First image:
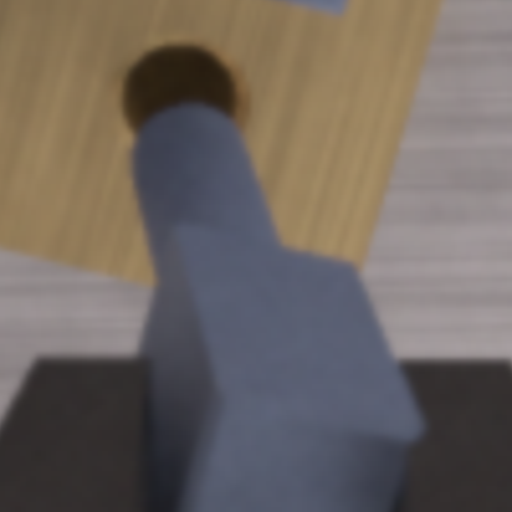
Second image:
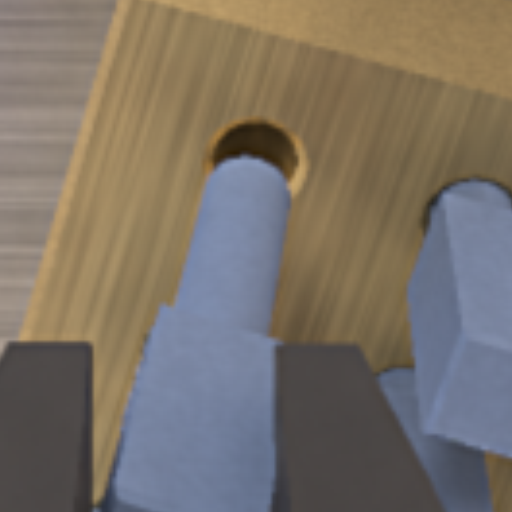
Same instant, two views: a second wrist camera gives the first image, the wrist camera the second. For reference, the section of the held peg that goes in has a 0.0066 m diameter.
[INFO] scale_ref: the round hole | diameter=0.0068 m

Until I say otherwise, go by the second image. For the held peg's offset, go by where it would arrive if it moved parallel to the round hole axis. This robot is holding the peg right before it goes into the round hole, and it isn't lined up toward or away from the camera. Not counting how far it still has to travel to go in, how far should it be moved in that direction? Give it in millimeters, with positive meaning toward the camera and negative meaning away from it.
-1 mm
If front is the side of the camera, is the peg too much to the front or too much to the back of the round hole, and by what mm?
Too much to the front, 1 mm.
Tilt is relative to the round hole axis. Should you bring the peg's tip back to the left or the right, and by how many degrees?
The left, 5°
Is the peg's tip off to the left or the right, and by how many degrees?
The right, 5°
